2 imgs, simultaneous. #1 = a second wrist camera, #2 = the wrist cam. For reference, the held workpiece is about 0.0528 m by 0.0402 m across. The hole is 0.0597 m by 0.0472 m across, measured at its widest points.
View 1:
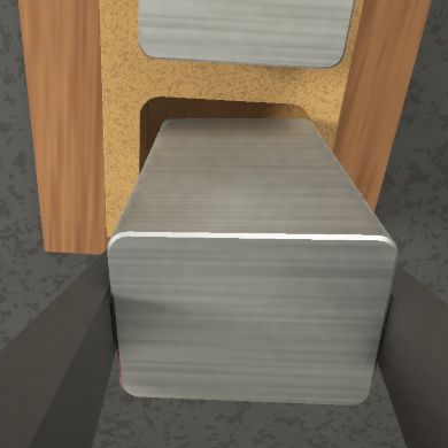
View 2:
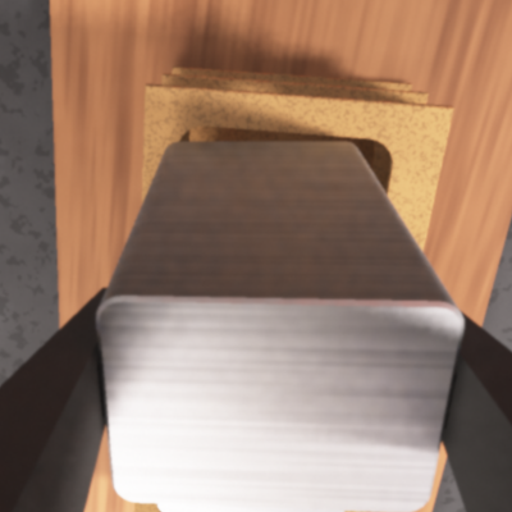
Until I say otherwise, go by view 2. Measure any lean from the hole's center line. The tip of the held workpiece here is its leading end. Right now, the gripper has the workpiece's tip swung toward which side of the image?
Left
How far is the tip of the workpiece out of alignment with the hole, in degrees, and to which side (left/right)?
2 degrees, left
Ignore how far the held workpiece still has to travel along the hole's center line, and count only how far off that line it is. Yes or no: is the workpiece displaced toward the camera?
Yes
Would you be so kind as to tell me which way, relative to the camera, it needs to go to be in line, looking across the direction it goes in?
Away from the camera
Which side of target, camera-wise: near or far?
Near.
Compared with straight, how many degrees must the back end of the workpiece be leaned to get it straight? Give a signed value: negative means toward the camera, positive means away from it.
-3°
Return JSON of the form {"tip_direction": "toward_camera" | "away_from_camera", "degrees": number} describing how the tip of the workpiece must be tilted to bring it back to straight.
{"tip_direction": "away_from_camera", "degrees": 3}
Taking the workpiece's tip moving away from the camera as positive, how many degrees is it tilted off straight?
-3°
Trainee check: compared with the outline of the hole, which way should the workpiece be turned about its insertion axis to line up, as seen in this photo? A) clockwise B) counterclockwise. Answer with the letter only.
A
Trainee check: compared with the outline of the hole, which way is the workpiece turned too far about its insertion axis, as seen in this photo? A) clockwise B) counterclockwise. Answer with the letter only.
B
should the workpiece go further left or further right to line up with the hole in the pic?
further right
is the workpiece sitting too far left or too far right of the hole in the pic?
too far left
